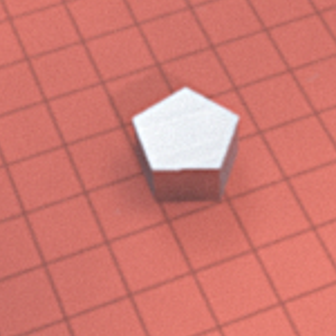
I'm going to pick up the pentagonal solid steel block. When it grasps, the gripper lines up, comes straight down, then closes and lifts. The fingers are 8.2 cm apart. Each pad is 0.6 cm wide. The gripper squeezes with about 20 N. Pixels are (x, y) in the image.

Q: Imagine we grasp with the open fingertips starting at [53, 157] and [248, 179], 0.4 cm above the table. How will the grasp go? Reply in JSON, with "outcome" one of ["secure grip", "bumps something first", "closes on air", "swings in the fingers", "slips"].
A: {"outcome": "secure grip"}
